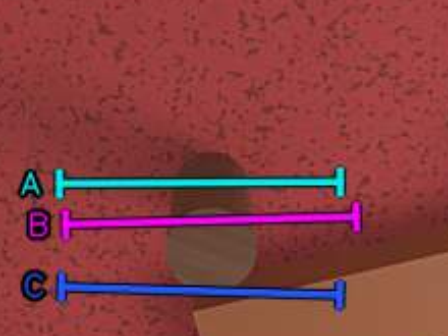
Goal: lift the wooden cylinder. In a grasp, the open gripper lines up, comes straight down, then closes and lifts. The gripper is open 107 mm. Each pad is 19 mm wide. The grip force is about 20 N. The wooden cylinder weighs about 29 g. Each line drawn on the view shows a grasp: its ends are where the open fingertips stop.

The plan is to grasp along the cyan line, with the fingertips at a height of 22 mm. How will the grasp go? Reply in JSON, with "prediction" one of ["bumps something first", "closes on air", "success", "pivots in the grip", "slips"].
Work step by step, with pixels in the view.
Open fingertips: (59, 183) and (340, 181)
Way in: clear.
The fingers overlap it by 40 mm from their tips.
Width at the pads: 30 mm
Once gripped, the pads press on it about 5° from head-on.
Weight: about 29 g
Center of mass: (211, 216), 10 mm horizontally from the middle of where it's gripped
The pads can hold that.
Answer: {"prediction": "success"}
